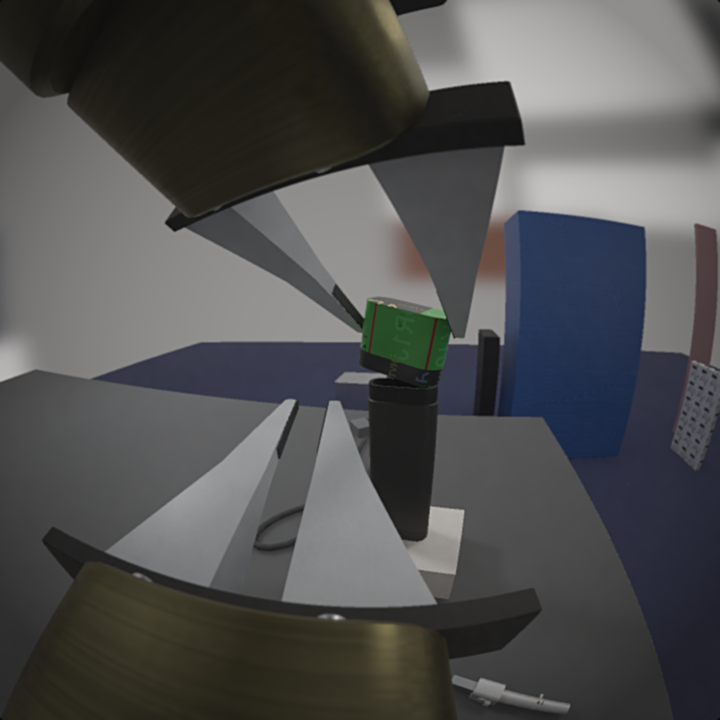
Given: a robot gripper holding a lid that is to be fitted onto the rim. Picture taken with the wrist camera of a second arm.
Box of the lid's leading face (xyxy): [358, 356, 439, 387]
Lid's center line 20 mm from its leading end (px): (405, 330)
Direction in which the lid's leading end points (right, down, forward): [-0.12, 0.92, 0.37]
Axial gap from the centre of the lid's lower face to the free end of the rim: 9.5 mm
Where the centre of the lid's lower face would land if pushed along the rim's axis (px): (398, 389)

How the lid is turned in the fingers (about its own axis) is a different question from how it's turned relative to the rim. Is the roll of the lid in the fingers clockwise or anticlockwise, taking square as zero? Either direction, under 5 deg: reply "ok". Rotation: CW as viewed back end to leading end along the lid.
ok

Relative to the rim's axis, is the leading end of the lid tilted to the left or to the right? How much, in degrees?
10 deg left

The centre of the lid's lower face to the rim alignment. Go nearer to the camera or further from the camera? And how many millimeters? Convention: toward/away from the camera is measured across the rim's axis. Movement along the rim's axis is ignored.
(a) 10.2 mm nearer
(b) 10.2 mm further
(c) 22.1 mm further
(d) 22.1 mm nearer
b

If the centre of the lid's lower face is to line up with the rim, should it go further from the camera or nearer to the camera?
Further

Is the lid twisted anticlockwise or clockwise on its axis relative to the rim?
Clockwise

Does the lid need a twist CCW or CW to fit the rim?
It needs a 10° twist CCW.

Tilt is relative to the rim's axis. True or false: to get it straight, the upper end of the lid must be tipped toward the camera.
False

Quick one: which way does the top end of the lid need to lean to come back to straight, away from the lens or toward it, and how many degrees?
Away from the lens, 7°

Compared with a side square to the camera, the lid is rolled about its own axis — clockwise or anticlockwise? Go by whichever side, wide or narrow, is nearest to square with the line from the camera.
Clockwise
